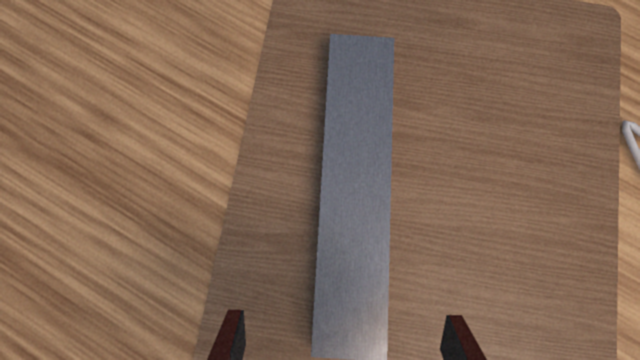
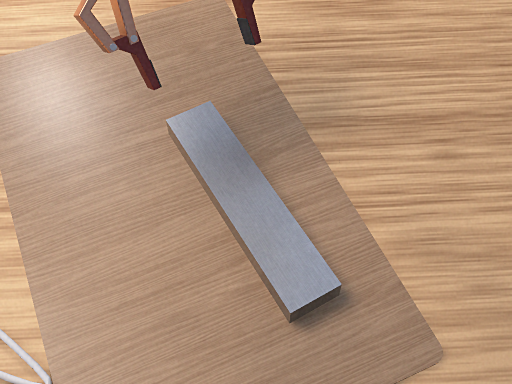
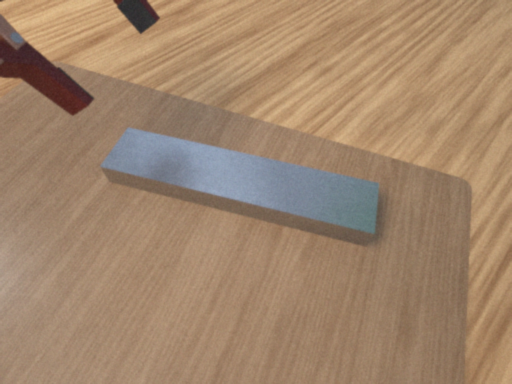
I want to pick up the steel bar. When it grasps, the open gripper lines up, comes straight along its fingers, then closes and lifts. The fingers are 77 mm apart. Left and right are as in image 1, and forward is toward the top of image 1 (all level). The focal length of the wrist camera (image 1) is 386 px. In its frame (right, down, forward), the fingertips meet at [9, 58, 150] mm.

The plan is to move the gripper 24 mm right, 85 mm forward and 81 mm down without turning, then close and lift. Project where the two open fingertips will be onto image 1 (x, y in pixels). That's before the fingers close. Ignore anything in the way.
[310, 164] and [430, 167]

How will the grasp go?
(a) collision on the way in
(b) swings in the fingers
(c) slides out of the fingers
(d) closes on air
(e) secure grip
e

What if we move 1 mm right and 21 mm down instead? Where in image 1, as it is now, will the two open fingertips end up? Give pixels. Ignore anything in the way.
[256, 319] and [430, 323]

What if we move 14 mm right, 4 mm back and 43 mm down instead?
[288, 321] and [443, 325]
